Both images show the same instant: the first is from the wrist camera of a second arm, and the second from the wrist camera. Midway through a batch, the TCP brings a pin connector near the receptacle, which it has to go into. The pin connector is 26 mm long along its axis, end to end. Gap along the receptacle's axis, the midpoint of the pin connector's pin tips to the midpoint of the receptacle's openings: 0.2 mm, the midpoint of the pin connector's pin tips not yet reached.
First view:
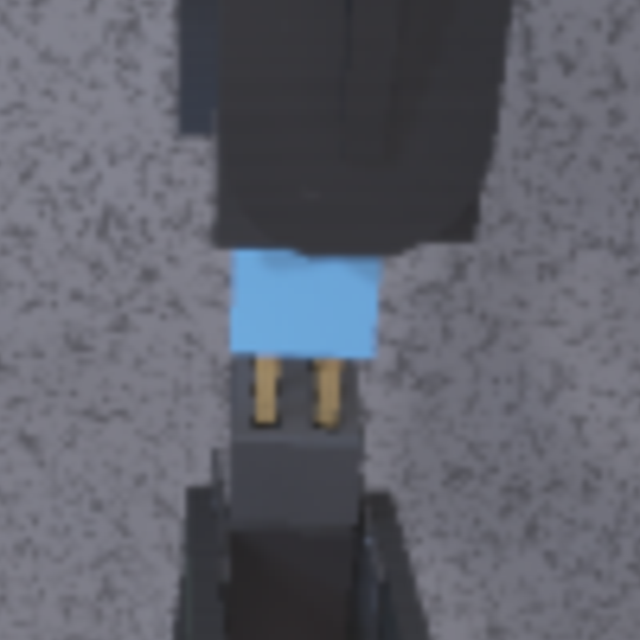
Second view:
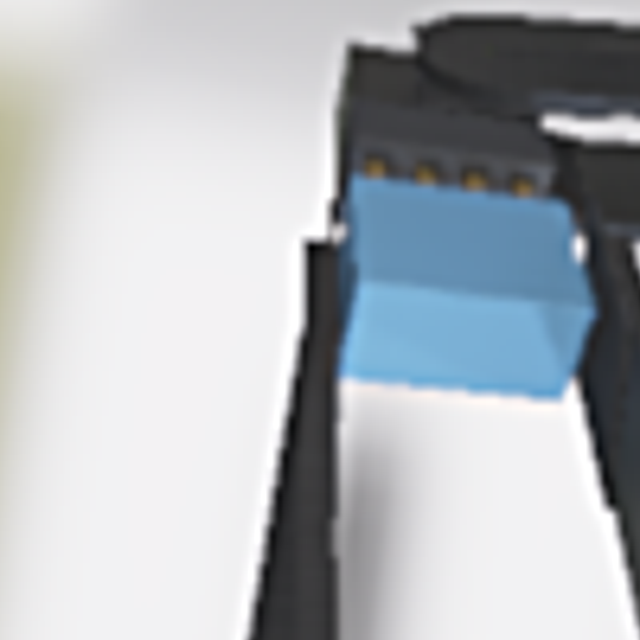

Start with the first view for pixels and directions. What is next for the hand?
It's lined up and straight, so push it straight in.

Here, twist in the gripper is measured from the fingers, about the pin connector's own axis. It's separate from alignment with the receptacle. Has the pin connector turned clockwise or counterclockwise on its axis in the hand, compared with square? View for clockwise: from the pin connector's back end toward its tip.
clockwise

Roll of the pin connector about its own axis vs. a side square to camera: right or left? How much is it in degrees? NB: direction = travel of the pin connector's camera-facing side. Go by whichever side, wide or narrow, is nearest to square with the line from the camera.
2.6° right
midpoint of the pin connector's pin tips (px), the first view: (294, 373)
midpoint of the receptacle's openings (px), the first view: (295, 375)
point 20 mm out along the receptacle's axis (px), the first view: (308, 158)
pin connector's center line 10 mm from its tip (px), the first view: (300, 267)
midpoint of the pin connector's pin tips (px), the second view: (443, 199)
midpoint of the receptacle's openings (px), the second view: (444, 197)
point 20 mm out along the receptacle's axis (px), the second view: (460, 308)
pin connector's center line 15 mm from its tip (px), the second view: (455, 280)
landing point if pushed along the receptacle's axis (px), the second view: (443, 198)
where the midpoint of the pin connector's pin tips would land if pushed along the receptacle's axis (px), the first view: (294, 374)
